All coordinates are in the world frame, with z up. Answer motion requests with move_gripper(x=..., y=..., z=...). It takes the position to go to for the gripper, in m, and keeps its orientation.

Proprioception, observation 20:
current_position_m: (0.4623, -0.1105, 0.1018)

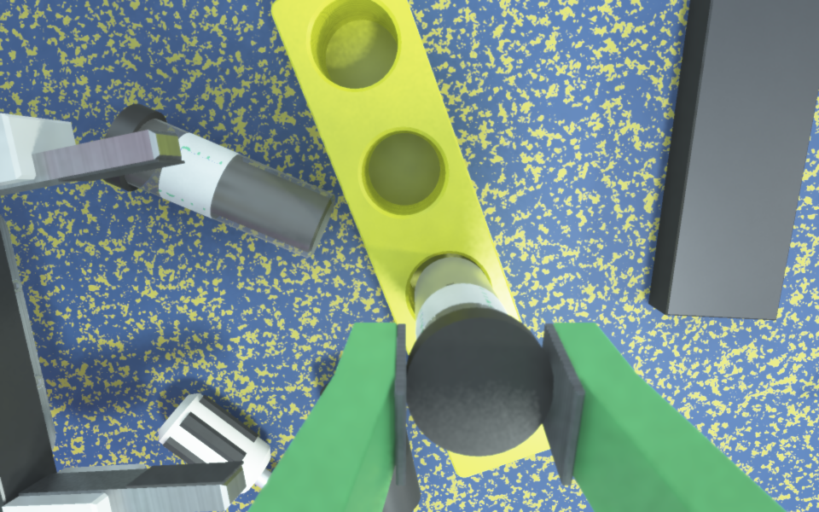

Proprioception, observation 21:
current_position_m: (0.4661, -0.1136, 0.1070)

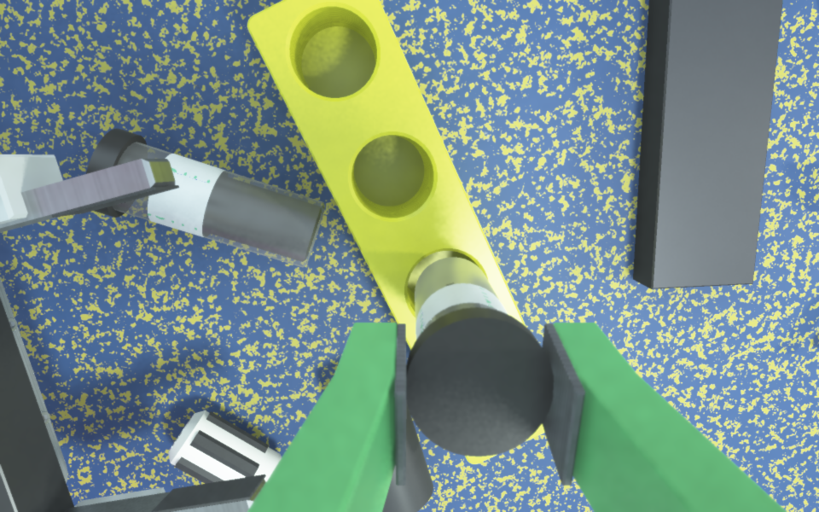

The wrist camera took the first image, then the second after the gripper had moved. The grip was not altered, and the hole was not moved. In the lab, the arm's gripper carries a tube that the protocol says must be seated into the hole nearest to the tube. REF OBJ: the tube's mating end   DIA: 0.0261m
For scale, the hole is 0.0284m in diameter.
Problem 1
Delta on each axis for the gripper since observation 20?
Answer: (0.0038, -0.0031, 0.0052)
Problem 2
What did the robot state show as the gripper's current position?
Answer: (0.4661, -0.1136, 0.1070)
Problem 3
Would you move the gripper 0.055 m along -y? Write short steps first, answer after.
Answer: Now at (0.4661, -0.1136, 0.1070)
Move by (0.0000, -0.0550, 0.0000)
x: 0.4661 + 0.0000 = 0.4661
y: -0.1136 - 0.0550 = -0.1686
z: 0.1070 + 0.0000 = 0.1070
Answer: move_gripper(x=0.4661, y=-0.1686, z=0.1070)
